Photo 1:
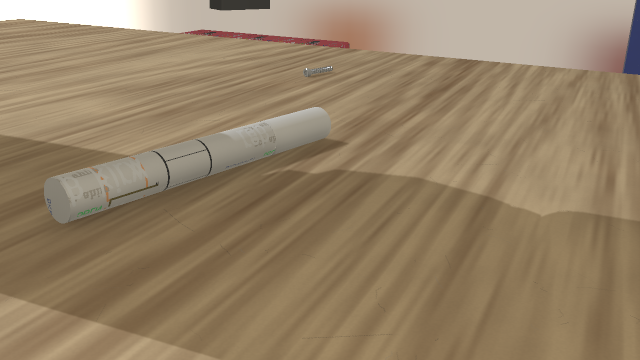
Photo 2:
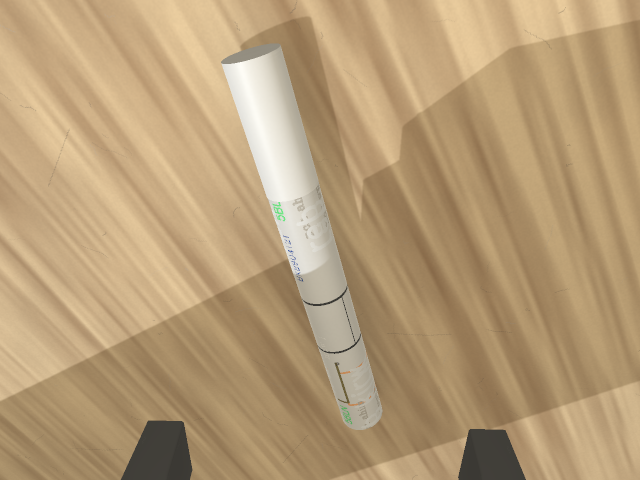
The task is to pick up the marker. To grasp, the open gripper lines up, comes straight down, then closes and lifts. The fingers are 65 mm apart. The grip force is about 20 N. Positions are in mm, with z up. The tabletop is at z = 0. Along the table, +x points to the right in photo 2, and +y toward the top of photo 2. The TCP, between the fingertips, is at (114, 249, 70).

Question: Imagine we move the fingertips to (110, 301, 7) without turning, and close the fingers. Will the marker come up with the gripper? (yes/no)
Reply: yes
